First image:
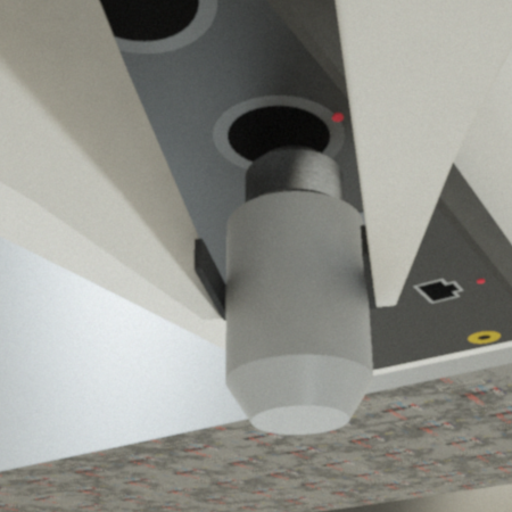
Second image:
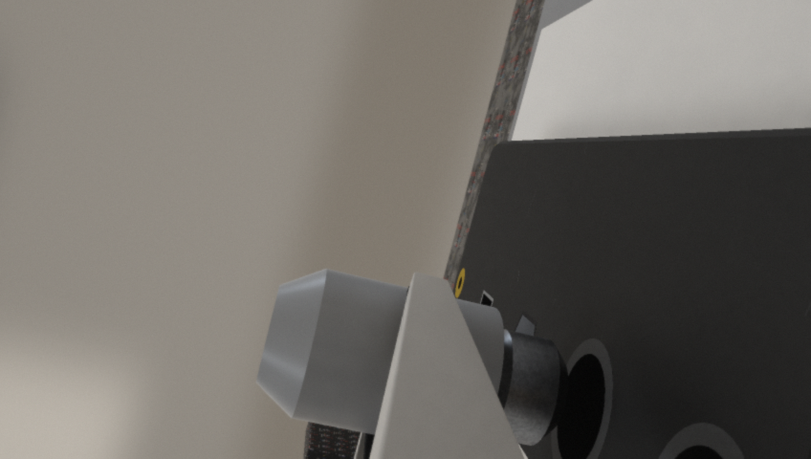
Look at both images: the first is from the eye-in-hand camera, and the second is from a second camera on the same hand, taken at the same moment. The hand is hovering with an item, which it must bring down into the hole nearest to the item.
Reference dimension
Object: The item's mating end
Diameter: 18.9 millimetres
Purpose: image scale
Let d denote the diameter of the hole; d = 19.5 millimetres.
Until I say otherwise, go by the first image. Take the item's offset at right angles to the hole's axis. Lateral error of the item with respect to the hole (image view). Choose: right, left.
Right
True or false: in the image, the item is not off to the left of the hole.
True
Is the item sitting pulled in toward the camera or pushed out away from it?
Pushed out away from the camera, 4.8 mm.
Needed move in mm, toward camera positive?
4.8 mm
